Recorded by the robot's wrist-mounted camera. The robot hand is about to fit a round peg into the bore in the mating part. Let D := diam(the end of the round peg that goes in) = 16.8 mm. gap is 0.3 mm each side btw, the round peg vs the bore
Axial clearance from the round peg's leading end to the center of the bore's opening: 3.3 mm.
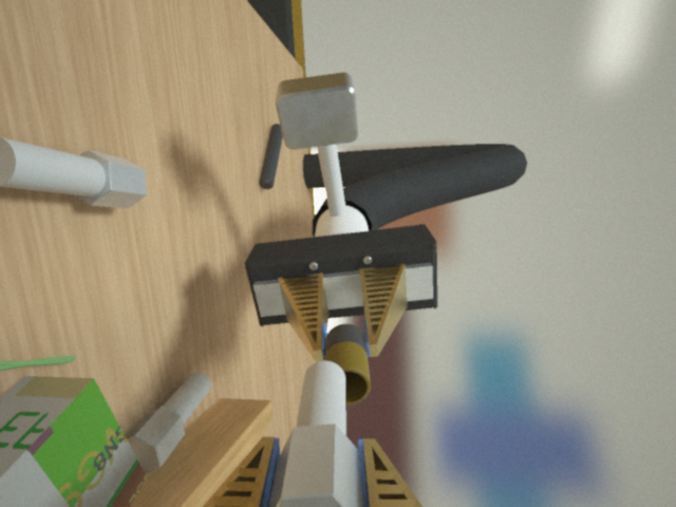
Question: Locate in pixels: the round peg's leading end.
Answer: [324, 379]
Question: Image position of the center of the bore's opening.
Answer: [347, 387]
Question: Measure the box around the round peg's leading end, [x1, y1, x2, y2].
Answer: [304, 360, 345, 396]
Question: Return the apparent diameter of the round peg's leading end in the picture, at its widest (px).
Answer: 41
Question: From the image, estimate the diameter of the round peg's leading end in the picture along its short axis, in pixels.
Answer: 36
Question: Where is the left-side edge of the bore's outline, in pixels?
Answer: [326, 387]
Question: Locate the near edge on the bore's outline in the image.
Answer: [347, 371]
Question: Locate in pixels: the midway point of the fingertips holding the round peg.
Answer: [318, 446]
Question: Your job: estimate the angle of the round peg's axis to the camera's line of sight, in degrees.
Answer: 34
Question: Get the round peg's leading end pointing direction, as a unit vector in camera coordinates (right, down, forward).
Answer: [0.01, -0.27, 0.96]
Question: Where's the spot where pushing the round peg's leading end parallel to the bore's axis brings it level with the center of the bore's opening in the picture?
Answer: [325, 373]
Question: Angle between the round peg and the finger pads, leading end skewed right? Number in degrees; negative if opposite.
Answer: 1
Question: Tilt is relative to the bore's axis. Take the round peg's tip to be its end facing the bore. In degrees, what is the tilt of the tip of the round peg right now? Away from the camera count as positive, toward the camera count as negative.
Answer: +8°
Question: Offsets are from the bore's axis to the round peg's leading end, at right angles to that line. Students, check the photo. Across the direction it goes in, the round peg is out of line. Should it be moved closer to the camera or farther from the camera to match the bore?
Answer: Farther
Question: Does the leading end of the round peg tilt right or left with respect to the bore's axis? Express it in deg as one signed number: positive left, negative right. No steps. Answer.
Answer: -1
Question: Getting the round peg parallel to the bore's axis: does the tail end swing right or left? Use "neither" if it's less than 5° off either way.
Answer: neither
